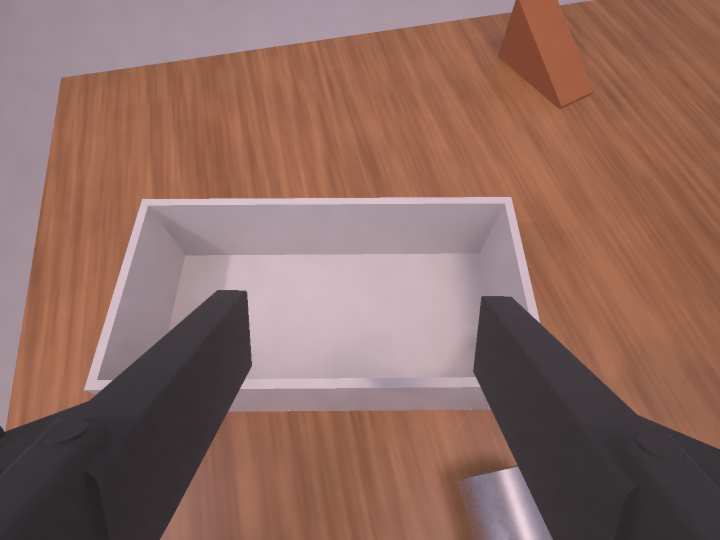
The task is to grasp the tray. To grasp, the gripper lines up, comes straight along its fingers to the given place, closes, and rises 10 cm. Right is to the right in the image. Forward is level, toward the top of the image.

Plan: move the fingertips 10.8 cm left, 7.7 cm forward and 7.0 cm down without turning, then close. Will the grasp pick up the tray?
Yes.

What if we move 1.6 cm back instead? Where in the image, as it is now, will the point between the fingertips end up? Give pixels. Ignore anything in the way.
(363, 393)

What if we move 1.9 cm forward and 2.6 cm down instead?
(362, 305)

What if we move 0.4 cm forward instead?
(362, 317)

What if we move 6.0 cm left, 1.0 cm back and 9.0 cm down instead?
(230, 419)

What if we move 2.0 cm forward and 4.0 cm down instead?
(362, 318)

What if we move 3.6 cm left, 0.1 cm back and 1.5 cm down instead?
(245, 352)

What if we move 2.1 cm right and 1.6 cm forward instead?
(434, 281)

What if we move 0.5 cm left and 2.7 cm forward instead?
(345, 249)
